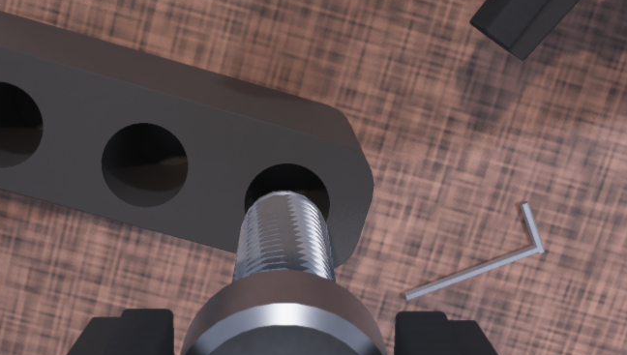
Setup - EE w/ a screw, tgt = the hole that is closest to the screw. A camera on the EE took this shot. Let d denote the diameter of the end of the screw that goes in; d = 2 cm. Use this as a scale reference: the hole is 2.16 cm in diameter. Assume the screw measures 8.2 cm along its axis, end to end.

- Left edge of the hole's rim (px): [244, 205]
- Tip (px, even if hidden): [284, 231]
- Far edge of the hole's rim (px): [287, 246]
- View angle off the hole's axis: 16°
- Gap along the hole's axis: 18.2 mm
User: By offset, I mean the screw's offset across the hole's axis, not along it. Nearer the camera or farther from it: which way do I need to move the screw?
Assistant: Nearer the camera.
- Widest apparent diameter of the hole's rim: 86 px
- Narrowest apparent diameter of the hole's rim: 82 px
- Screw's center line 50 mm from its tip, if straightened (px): [283, 320]
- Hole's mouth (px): [287, 205]
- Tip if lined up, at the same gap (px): [287, 226]
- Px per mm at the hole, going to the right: 4.0
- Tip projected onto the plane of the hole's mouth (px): [284, 209]
